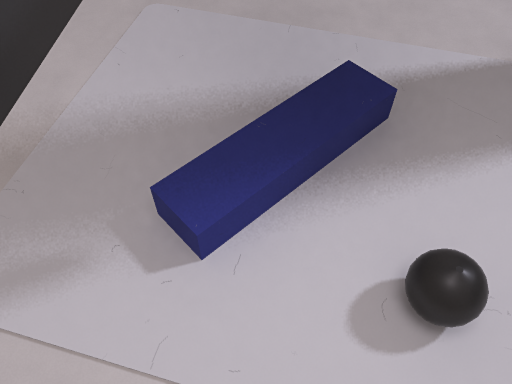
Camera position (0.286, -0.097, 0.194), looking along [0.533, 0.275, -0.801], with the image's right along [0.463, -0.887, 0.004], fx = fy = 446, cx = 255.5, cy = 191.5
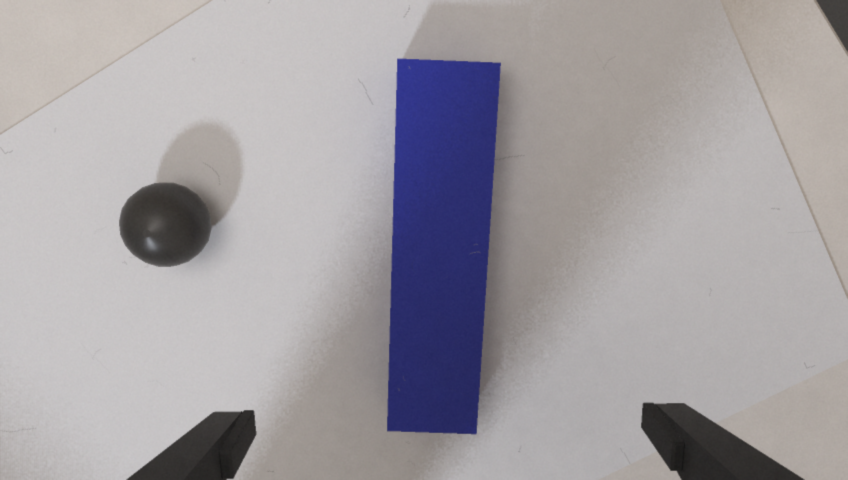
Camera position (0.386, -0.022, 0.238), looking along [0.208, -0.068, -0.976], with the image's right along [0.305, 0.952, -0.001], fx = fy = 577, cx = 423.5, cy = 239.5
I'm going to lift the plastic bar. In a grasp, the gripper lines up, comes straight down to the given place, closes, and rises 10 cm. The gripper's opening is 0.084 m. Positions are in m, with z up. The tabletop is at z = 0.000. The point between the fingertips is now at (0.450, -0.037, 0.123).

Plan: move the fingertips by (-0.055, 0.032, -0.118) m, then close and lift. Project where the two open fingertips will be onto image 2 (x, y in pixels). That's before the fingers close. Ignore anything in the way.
(365, 121) and (578, 116)

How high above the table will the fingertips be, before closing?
0.005 m

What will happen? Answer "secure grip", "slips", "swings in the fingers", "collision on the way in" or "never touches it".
secure grip
